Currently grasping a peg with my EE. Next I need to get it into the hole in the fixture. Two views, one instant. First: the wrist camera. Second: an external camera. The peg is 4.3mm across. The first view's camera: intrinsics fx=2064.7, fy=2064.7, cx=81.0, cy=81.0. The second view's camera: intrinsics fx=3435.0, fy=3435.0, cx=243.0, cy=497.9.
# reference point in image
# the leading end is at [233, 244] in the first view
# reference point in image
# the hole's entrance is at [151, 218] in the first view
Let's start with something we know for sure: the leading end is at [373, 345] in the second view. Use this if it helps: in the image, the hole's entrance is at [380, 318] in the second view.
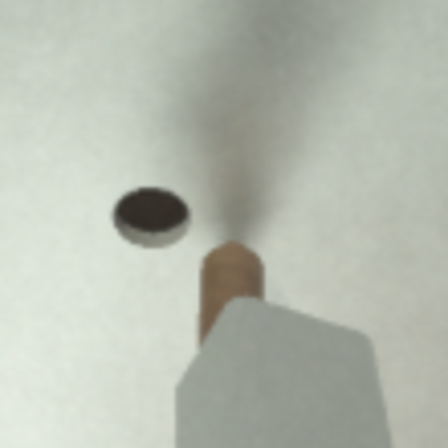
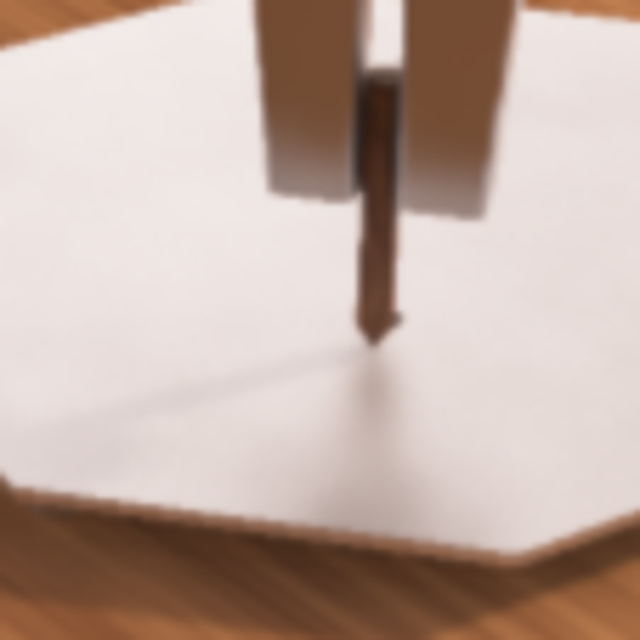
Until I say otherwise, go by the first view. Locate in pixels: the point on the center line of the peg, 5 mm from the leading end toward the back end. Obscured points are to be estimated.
[231, 291]

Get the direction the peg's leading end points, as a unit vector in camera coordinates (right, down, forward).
[0.08, -0.57, 0.82]

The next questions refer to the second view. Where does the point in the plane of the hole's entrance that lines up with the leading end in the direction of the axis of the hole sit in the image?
[373, 346]

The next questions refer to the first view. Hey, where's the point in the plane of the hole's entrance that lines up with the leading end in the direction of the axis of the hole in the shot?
[233, 243]

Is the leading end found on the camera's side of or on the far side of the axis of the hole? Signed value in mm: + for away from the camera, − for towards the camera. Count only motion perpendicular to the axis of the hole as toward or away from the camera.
1.8

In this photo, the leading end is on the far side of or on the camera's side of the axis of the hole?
Far side
